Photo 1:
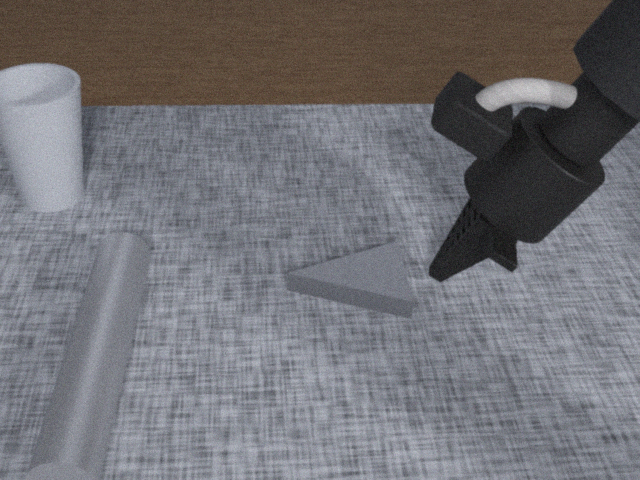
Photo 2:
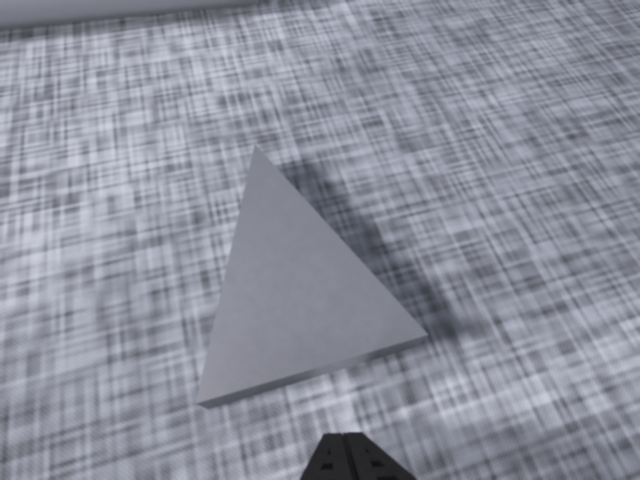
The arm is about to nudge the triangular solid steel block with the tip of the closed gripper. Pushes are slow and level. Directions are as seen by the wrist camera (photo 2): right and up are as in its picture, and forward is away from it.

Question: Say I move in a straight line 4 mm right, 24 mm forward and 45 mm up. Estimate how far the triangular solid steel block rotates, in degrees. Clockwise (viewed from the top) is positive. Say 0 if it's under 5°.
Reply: -32

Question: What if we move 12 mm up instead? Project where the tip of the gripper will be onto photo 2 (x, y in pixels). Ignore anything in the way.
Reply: (343, 406)

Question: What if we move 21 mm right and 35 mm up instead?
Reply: (424, 317)
